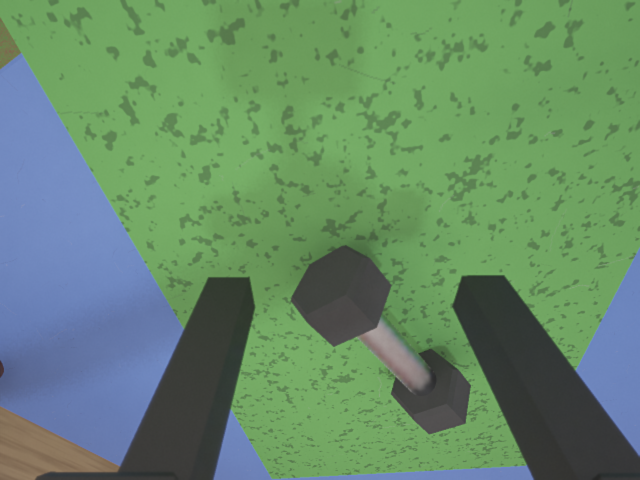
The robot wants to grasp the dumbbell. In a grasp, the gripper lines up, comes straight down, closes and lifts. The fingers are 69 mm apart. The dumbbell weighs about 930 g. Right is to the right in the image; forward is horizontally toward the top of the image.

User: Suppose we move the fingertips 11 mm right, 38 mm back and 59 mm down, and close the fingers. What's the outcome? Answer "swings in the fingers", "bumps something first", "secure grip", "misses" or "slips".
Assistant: slips
